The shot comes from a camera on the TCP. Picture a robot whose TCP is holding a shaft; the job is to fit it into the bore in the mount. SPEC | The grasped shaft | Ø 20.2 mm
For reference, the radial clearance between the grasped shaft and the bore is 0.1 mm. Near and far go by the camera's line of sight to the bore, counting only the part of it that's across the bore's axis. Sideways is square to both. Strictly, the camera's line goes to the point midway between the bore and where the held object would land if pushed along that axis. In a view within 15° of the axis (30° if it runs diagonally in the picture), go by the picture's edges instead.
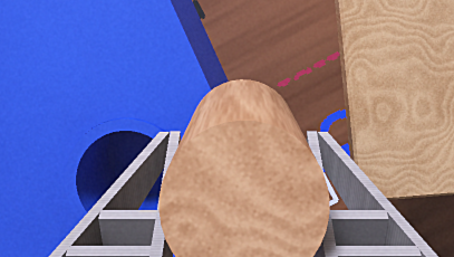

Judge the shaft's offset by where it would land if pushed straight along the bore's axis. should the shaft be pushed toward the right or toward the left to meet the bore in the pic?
toward the left
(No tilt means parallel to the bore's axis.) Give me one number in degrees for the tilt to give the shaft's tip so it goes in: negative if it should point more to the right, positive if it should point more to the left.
-2°
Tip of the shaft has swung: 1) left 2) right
1
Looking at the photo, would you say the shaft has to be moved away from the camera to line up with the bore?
Yes
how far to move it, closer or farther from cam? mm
farther, 21 mm
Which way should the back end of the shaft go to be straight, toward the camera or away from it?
Away from the camera, by 4°.
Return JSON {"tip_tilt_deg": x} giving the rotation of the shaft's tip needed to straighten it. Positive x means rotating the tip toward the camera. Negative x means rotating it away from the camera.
{"tip_tilt_deg": 4}
